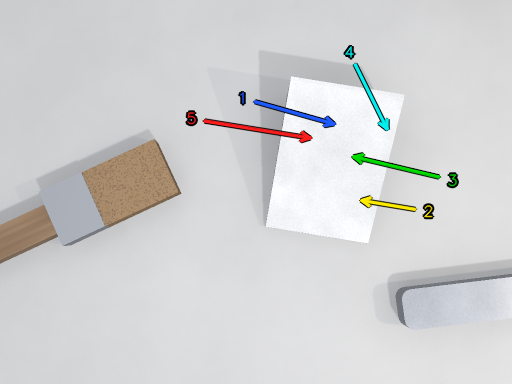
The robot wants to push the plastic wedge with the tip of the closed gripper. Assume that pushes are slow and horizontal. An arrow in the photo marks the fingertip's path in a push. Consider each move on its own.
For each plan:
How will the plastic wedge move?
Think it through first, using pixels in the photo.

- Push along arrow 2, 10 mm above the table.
Center of mass: (332, 146)
Path: (414, 209) to (361, 200)
Looking along the push, its line passes 27 mm left of the center of mass.
Pushing on the left turns it clockwise.
Answer: It slides, and turns clockwise by about 10° (seen from above).

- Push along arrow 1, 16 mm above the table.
Center of mass: (332, 146)
Path: (255, 101) to (333, 123)
Looking along the push, its line passes 12 mm left of the center of mass.
Pushing on the left turns it clockwise.
Answer: It slides, and turns clockwise by about 15° (seen from above).
